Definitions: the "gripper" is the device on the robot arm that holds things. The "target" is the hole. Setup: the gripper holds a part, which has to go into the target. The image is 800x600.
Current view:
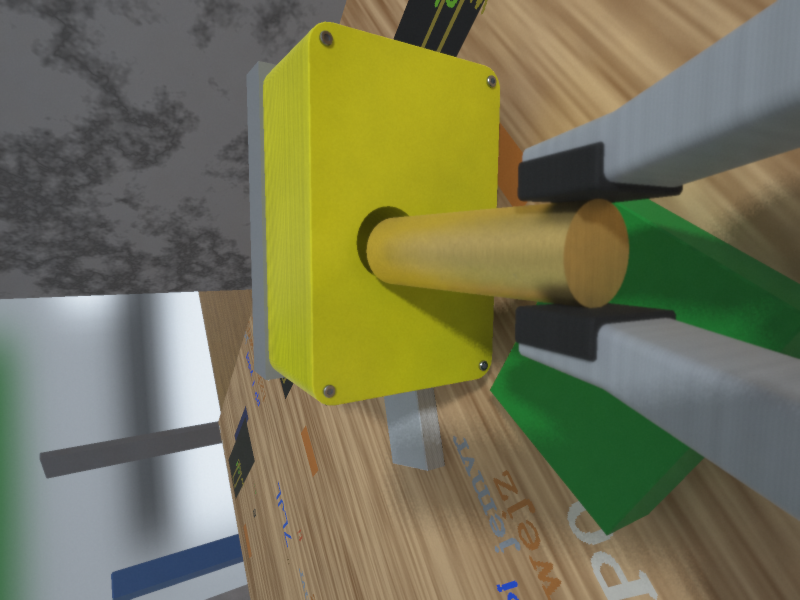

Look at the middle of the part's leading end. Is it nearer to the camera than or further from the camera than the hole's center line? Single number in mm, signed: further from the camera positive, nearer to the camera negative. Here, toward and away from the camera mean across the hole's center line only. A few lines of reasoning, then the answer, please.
Leading end at (395, 251), hole at (389, 243)
Gap along the axis ≈ 6.2 mm
Pushed straight in, it lands at (385, 250)
Its miss has a component of 3.5 px nearer to the camera
Scale that way ≈ 2.53 px/mm
Offset = 3.5 / 2.53 = 1.4 mm
So: -1.4

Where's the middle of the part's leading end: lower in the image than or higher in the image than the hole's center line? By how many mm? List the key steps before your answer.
Leading end at (395, 251), hole at (389, 243)
Gap along the axis ≈ 6.2 mm
Pushed straight in, it lands at (385, 250)
Its miss has a component of 7.7 px toward the bottom of the picture
Scale that way ≈ 2.96 px/mm
Offset = 7.7 / 2.96 = 2.6 mm
So: lower, 2.6 mm
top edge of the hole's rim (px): (389, 206)
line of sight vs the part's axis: 33°
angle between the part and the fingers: 8°
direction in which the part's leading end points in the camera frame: [-0.56, -0.09, 0.83]
